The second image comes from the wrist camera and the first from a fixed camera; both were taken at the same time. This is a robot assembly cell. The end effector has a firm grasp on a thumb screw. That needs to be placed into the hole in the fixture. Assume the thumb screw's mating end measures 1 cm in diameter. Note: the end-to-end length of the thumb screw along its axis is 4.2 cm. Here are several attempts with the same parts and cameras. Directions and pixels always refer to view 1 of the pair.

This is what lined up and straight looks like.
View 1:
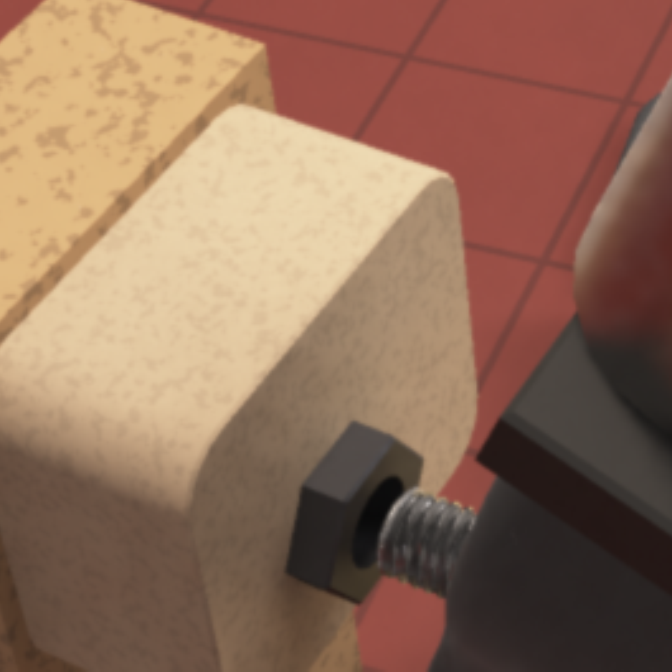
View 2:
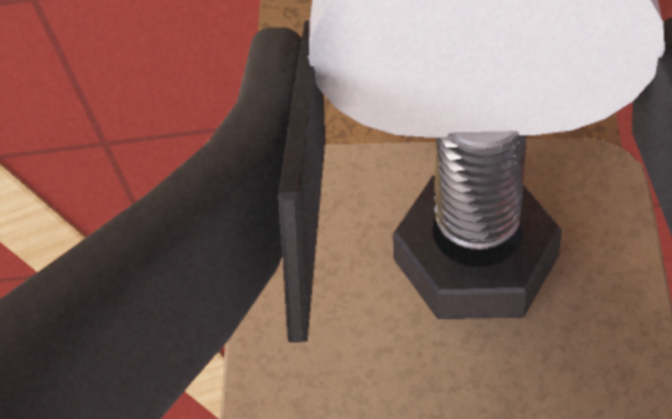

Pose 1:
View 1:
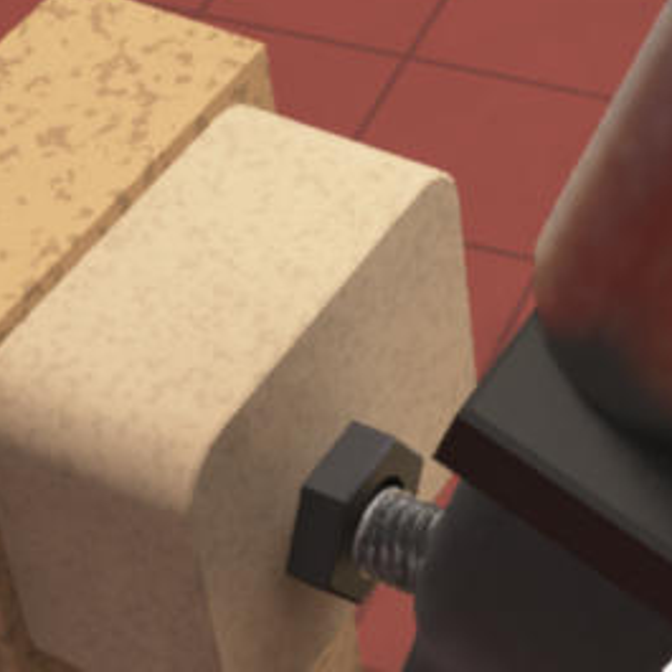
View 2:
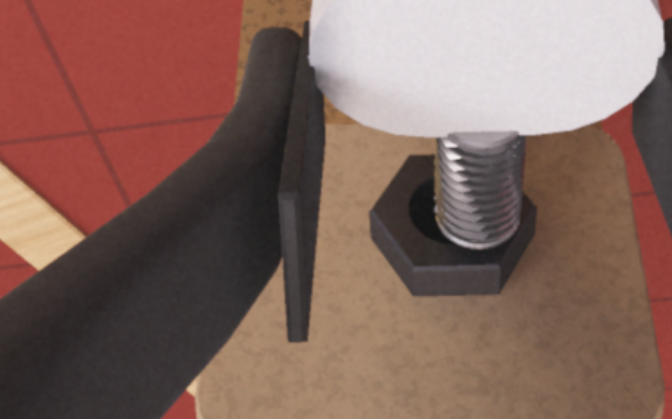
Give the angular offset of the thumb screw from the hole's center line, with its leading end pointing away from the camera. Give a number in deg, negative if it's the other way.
0
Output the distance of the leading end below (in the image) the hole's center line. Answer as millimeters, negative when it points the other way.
0.9
